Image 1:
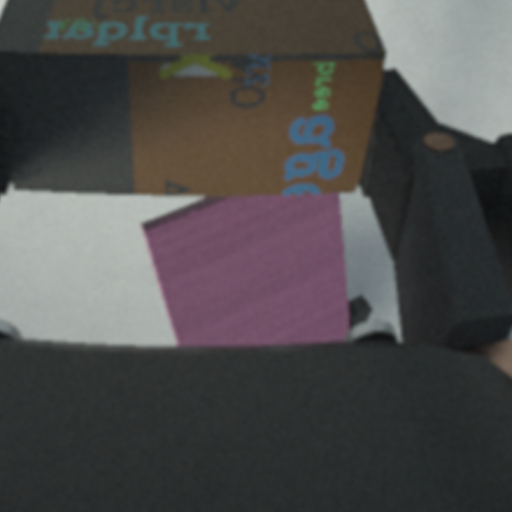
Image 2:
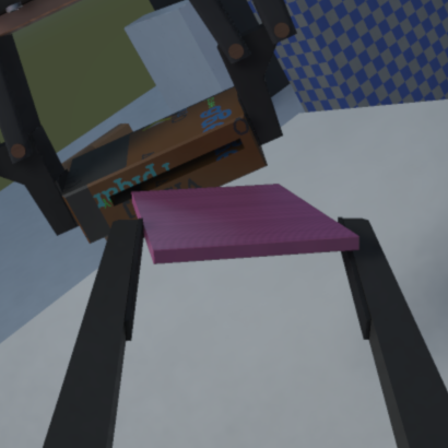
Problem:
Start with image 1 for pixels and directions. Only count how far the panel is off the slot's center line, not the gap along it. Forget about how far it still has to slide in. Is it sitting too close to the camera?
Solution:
No
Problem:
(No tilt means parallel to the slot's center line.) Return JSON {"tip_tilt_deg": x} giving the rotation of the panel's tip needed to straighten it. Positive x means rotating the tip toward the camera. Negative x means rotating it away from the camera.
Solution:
{"tip_tilt_deg": 9.3}
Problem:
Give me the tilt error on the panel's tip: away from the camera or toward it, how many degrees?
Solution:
Away from the camera, 9.3°
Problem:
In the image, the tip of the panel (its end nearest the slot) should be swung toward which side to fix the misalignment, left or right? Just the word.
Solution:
right
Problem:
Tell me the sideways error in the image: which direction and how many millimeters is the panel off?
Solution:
Right, 7 mm
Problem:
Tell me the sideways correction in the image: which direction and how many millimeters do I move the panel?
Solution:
Left, 7 mm
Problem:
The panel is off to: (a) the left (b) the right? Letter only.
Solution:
b
